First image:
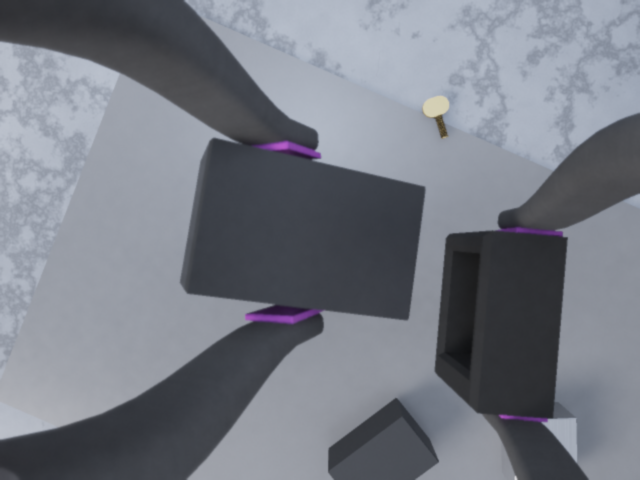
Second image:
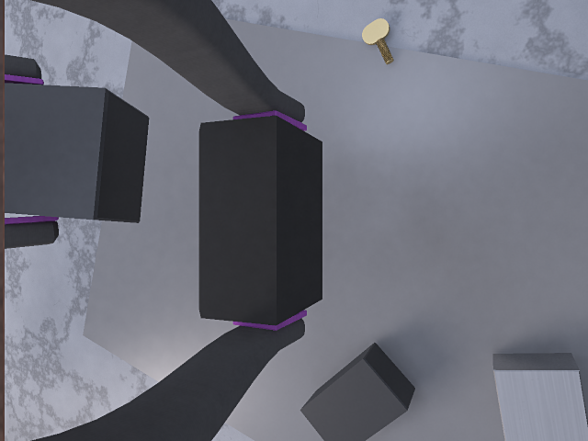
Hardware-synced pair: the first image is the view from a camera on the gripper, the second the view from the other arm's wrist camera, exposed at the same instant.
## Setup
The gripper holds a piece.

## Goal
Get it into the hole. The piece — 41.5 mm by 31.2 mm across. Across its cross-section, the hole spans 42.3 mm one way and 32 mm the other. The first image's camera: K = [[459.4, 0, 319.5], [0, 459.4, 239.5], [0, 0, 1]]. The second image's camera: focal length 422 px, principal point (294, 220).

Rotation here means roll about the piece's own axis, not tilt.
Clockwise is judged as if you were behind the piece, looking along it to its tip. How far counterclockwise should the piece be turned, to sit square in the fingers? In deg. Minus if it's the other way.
-1.8
